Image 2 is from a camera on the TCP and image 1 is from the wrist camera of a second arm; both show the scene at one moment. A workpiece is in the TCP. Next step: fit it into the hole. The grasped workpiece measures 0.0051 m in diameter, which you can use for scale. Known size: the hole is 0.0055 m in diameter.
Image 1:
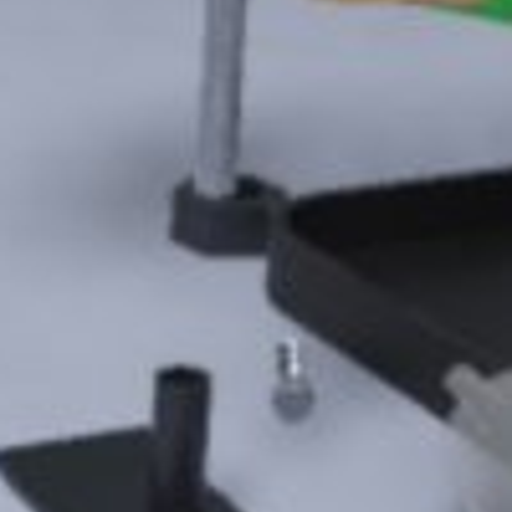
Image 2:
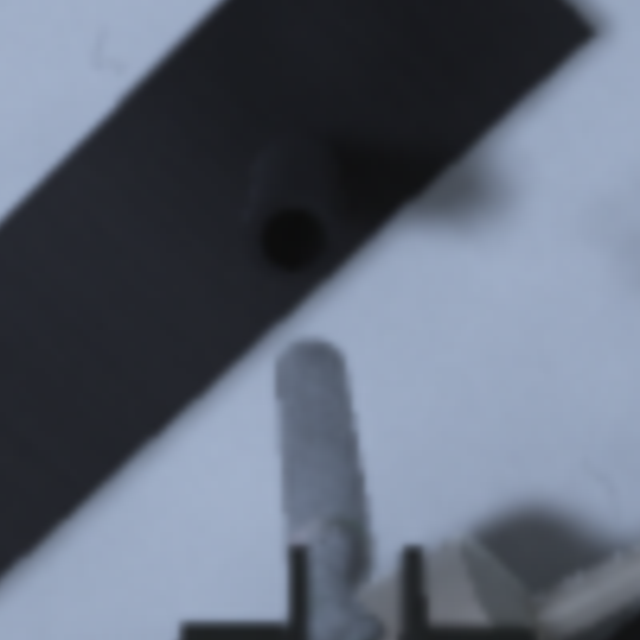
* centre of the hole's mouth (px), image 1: (183, 376)
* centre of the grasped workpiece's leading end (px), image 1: (214, 194)
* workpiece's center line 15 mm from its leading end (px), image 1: (221, 76)
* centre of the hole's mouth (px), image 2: (292, 239)
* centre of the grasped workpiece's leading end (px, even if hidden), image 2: (310, 369)
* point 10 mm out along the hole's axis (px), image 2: (290, 276)
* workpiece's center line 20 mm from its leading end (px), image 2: (322, 476)
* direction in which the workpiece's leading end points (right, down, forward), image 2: [-0.02, -0.38, 0.93]
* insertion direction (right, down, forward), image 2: [0.02, -0.39, 0.92]
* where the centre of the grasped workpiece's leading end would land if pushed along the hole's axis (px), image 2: (313, 265)
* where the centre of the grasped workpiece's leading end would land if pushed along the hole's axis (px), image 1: (203, 374)
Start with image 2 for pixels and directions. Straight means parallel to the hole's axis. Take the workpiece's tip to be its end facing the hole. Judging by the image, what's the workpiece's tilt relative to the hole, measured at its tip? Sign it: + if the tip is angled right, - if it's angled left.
-3°
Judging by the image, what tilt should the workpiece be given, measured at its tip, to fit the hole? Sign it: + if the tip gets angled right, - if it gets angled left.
3°
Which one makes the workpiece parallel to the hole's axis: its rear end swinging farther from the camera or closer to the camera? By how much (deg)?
1° farther
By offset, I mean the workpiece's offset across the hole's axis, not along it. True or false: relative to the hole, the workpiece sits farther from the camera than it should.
True
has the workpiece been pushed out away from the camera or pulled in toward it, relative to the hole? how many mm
pushed out away from the camera, 2.1 mm
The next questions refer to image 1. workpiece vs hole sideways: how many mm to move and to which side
2.6 mm, left
